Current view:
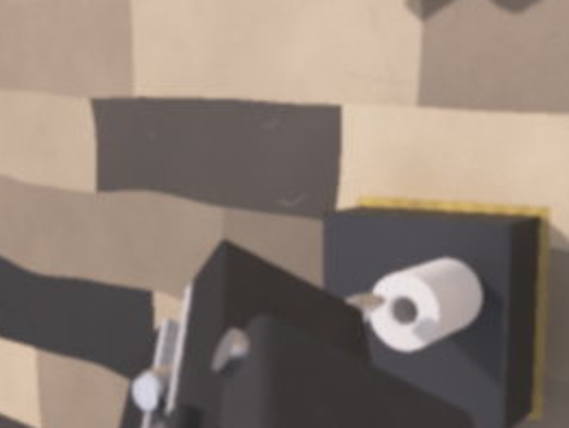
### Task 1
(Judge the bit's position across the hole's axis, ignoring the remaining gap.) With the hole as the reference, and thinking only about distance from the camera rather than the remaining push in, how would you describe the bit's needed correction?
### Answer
Closer to the camera
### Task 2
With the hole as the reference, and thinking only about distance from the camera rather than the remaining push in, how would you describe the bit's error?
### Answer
Further from the camera than the target
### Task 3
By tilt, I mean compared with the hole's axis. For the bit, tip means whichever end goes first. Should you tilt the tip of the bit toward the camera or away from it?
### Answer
away
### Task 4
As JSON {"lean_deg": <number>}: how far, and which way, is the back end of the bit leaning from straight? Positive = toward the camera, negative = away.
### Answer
{"lean_deg": -2}
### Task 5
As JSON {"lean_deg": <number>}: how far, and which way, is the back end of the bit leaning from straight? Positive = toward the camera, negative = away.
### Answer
{"lean_deg": -2}
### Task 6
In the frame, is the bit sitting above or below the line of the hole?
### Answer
Above
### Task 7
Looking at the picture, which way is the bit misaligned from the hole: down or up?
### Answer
Up
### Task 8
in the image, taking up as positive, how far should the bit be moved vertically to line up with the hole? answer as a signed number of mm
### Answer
-3.2 mm
